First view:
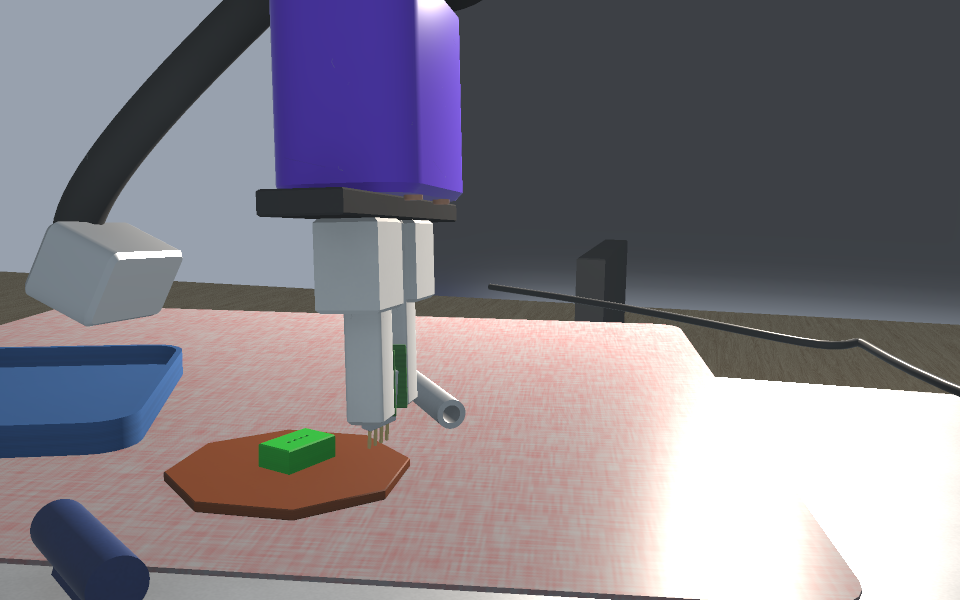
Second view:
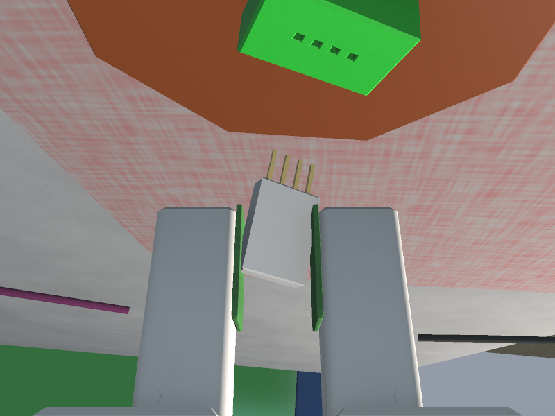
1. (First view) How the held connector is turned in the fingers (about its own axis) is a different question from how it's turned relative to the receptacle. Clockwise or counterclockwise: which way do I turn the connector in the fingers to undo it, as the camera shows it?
counterclockwise
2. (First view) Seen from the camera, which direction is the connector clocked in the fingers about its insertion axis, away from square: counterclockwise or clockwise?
clockwise
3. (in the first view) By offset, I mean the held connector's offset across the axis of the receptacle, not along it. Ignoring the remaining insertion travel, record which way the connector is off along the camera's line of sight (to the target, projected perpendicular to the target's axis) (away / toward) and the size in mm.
Toward, 11.4 mm
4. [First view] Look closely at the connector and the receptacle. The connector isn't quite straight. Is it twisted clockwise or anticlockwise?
clockwise
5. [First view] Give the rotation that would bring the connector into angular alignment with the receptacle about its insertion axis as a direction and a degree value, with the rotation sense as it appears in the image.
anticlockwise 2.9 deg
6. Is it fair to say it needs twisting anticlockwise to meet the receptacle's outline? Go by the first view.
Yes
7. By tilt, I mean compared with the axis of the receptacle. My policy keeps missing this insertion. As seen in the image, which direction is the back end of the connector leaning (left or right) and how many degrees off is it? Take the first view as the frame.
Right, 1.9 degrees
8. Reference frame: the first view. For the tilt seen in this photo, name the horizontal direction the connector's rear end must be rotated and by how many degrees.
Left, 1.9°
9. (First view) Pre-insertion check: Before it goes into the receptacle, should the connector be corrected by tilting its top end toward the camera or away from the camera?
Its top end should be tilted 7.7° away from the camera.
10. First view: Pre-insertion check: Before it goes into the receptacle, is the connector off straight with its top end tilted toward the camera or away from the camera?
Its top end is tilted 7.7° toward the camera.
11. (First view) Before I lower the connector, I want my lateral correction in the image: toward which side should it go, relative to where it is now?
The left.
